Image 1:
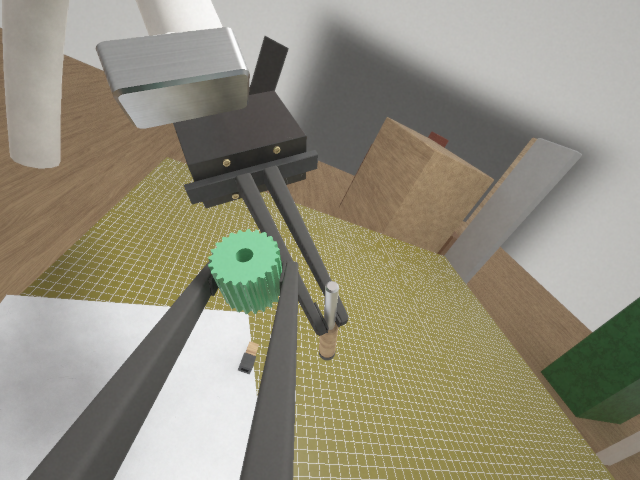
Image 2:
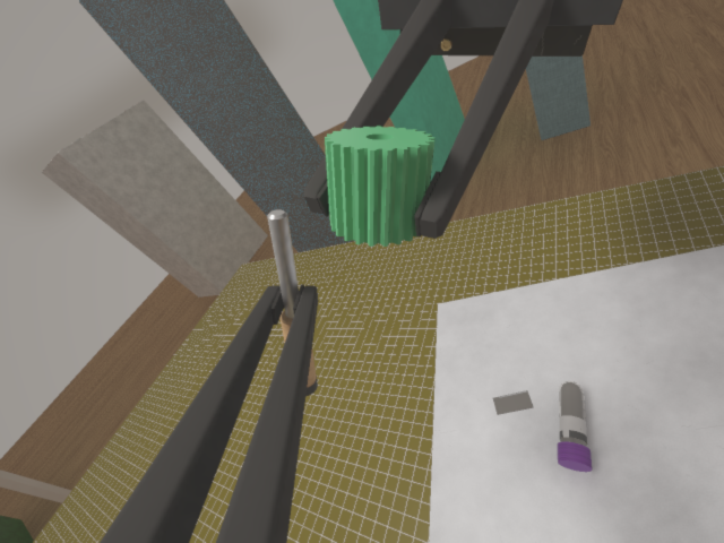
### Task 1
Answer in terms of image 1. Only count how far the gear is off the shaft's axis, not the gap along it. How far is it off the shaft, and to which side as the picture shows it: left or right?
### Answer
32 mm to the left
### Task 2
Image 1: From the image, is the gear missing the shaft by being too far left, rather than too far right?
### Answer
Yes
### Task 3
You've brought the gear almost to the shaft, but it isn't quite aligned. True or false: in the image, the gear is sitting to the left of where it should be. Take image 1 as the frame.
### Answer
True
